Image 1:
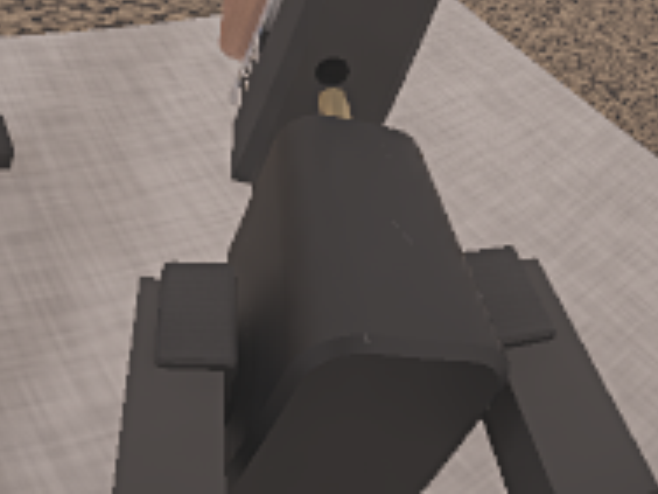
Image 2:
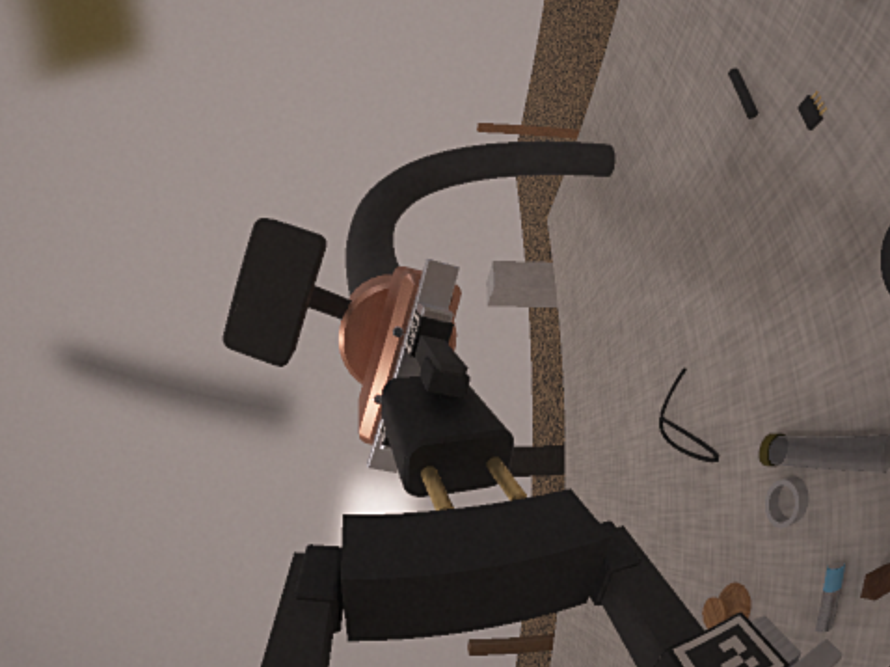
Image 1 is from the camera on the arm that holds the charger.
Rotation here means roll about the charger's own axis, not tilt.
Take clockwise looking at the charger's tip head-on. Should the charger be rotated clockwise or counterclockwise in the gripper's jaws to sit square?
clockwise
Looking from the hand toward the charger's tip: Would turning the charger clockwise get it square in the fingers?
no
